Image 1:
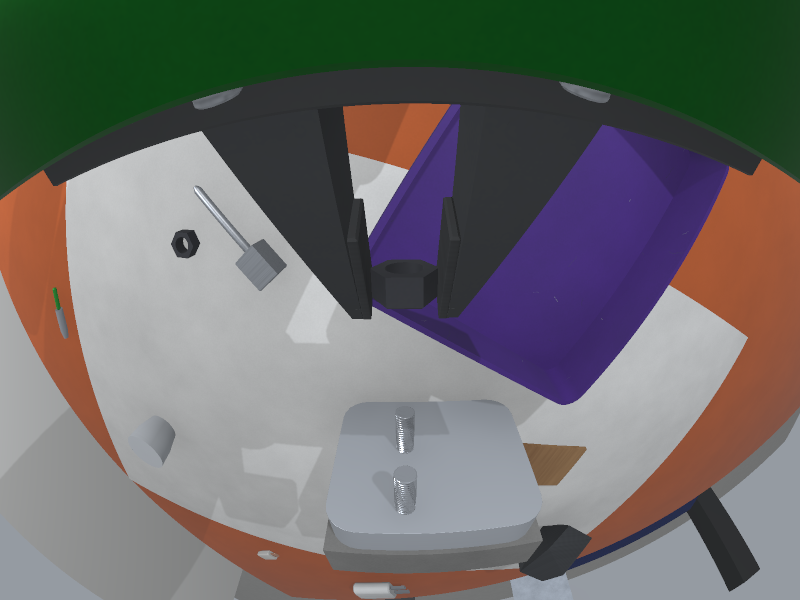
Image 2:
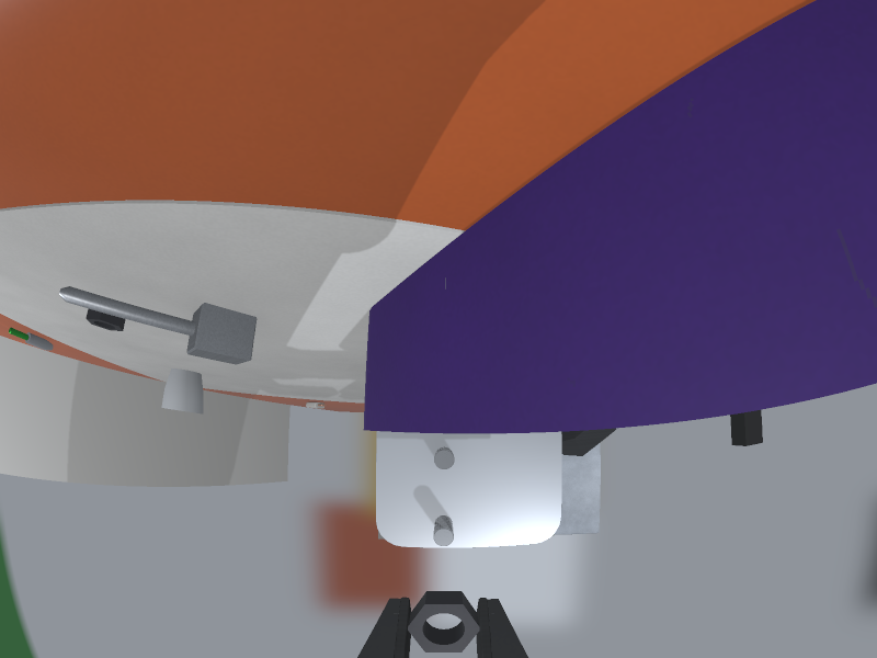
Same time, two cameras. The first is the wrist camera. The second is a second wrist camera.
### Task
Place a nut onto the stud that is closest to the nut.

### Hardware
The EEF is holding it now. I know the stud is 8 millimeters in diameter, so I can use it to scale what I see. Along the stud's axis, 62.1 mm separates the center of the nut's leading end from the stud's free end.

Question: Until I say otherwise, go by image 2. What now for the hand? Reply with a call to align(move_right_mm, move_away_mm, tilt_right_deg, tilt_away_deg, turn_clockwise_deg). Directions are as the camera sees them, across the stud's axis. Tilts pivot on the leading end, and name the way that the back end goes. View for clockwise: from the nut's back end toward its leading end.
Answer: align(0.0, 0.1, 0, 0, 0)

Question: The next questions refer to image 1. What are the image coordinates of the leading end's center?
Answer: (404, 297)

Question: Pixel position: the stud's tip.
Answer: (405, 474)

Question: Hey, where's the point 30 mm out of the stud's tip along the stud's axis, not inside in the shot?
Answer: (405, 408)

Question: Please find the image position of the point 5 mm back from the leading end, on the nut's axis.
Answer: (404, 275)

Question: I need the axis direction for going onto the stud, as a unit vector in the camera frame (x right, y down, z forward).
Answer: [0.01, 0.92, 0.39]

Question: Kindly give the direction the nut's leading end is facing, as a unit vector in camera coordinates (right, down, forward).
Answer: [0.02, 0.92, 0.39]

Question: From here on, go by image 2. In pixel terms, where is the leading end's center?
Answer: (443, 614)

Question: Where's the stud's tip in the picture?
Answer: (443, 537)

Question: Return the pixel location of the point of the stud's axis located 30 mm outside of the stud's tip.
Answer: (443, 565)

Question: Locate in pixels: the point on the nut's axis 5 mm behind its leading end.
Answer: (443, 625)

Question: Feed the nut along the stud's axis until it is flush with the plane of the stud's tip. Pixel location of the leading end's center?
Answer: (443, 537)

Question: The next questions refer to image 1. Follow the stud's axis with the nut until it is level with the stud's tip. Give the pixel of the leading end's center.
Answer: (405, 473)
